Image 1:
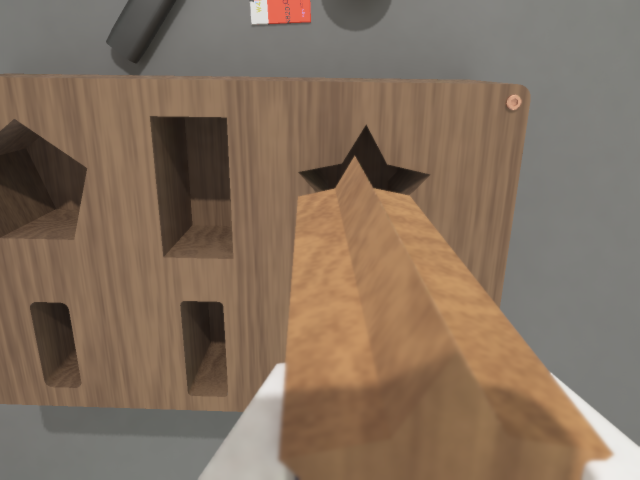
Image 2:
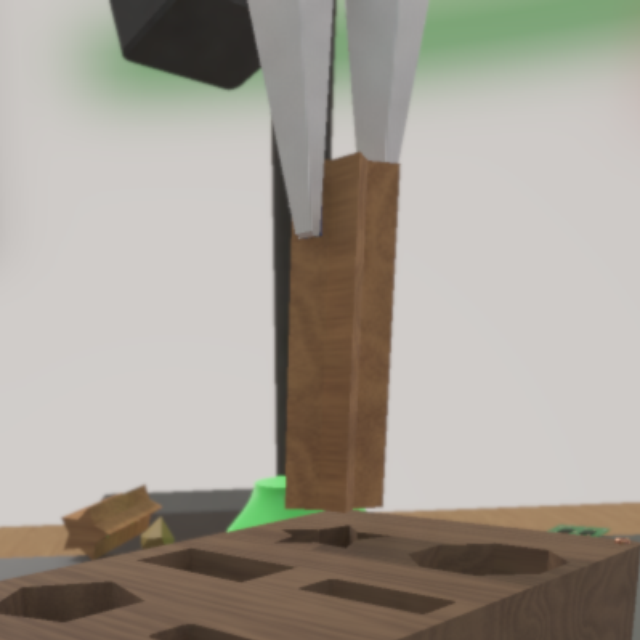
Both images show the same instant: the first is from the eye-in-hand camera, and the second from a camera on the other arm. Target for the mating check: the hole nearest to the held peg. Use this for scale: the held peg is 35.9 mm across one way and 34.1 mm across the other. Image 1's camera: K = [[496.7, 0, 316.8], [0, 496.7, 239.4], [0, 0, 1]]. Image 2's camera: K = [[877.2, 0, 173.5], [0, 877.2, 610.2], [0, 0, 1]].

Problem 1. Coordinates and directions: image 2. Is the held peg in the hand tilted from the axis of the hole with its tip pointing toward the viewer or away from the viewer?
Toward
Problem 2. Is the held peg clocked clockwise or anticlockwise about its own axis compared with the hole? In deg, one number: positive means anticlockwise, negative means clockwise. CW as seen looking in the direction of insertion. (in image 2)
0.9
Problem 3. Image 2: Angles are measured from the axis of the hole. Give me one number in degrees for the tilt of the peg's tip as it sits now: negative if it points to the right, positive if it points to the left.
+1.8°
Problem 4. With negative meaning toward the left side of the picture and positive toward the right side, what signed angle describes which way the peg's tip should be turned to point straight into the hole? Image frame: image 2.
+1.8°
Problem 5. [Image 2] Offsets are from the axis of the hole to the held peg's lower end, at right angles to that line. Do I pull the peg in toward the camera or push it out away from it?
Push it out away from the camera, 5.1 mm.
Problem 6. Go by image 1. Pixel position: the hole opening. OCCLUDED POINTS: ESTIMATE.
(363,194)
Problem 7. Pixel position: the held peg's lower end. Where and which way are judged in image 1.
(353,213)
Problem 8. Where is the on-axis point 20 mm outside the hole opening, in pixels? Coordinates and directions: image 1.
(366,210)
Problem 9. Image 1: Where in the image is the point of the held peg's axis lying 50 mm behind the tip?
(372,274)
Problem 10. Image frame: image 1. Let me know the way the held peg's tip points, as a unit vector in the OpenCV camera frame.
[-0.02, -0.33, 0.94]
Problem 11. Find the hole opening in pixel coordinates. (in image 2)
(327,535)
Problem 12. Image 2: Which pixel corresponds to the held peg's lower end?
(329,506)
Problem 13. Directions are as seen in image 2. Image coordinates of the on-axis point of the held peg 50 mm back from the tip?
(334,363)
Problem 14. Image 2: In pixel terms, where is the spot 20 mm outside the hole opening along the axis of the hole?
(328,481)
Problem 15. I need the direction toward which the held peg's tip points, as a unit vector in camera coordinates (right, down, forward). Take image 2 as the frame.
[0.00, 0.97, 0.24]
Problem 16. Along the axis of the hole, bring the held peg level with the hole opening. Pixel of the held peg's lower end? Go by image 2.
(329,538)
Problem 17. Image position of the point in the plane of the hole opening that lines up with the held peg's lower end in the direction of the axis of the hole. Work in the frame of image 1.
(352,204)
